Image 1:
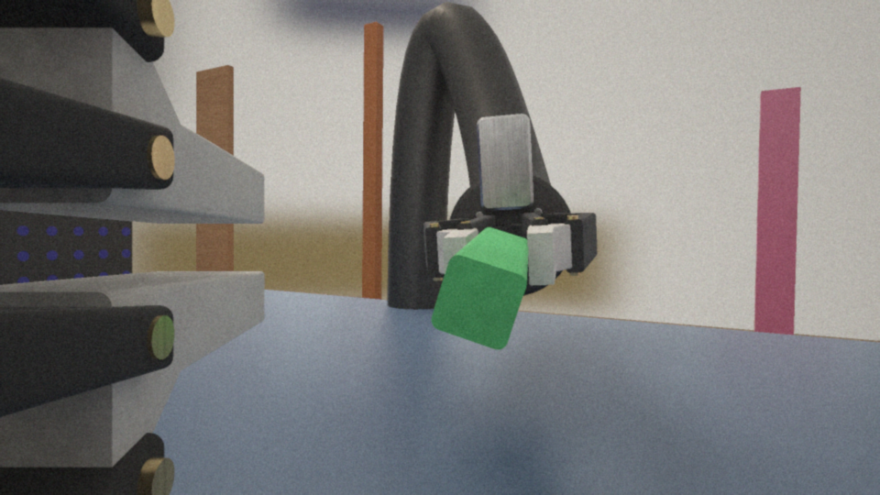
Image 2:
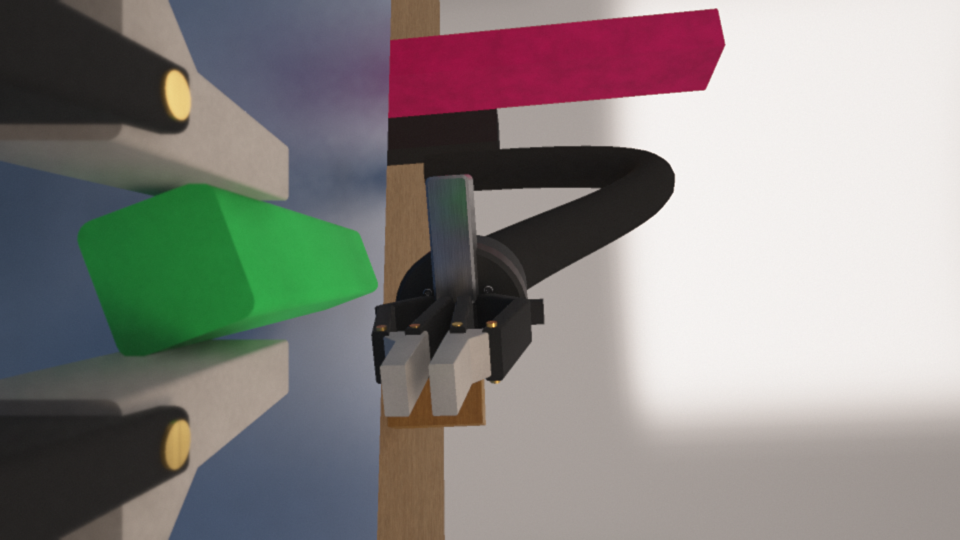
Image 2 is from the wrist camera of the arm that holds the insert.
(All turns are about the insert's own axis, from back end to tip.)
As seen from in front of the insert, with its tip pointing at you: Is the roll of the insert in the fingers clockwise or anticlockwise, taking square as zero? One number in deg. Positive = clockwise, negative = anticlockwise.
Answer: +21

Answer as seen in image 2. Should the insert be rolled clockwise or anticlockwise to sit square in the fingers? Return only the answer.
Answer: Clockwise
